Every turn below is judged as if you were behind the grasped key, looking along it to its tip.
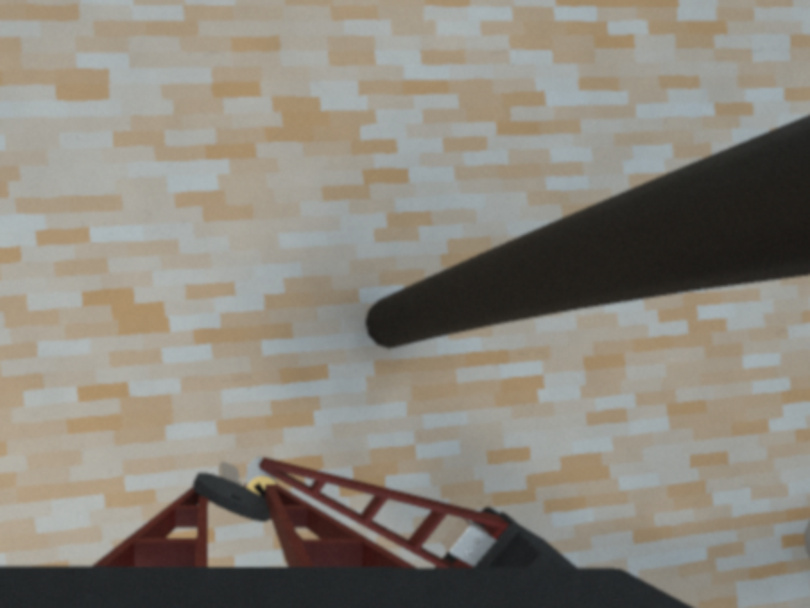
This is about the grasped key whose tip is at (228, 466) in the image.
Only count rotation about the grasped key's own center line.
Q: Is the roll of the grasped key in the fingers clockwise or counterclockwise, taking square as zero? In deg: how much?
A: Clockwise, 23.1 degrees
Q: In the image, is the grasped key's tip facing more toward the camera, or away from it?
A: Away
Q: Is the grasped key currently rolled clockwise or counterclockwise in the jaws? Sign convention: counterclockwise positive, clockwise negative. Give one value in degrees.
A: -23.1
